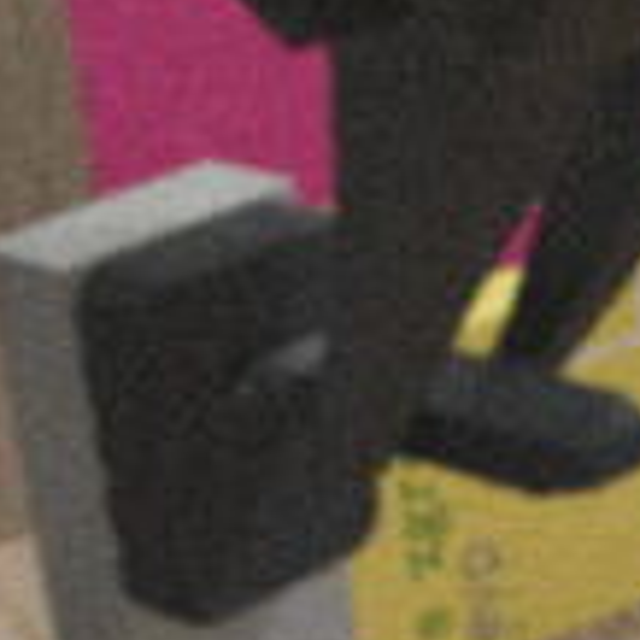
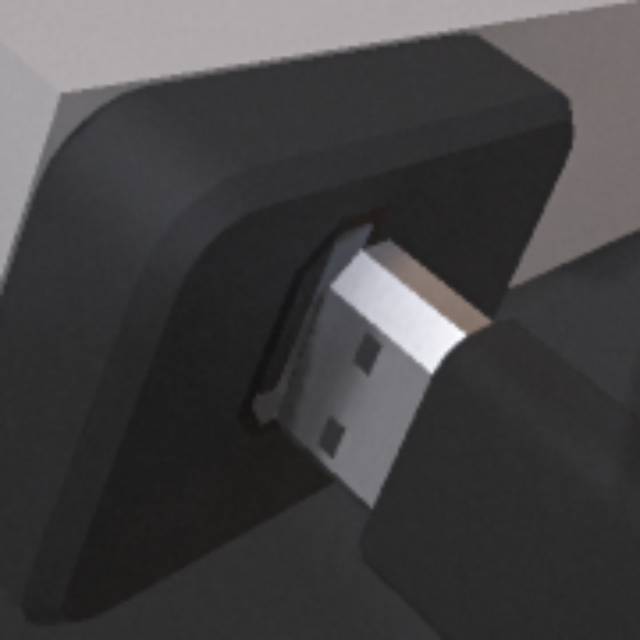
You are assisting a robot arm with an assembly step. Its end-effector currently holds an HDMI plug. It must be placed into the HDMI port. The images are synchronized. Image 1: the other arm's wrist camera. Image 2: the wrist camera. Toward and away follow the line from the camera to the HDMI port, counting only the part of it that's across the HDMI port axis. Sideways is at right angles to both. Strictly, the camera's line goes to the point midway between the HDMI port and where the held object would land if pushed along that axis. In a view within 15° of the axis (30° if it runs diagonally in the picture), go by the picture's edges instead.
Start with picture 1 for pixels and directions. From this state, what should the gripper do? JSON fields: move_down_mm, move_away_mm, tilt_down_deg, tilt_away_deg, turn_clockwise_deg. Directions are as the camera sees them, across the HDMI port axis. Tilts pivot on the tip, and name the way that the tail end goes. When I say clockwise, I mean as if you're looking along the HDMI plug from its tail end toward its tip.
{"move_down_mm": 0.1, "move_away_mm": -0.2, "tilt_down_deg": 0, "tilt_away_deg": 0, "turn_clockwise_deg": 0}
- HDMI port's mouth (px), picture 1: [284, 360]
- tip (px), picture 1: [294, 362]
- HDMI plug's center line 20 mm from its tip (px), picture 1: [418, 398]
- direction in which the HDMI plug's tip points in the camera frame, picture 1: [-0.72, -0.24, 0.65]
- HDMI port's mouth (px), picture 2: [306, 328]
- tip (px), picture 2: [324, 340]
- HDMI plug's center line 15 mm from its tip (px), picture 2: [509, 502]
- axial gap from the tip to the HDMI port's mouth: 1.5 mm
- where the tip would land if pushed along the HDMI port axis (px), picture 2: [307, 325]
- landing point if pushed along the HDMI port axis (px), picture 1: [285, 360]
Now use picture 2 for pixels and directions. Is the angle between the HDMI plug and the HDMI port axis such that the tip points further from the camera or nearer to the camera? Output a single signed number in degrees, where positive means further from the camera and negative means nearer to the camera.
0.0
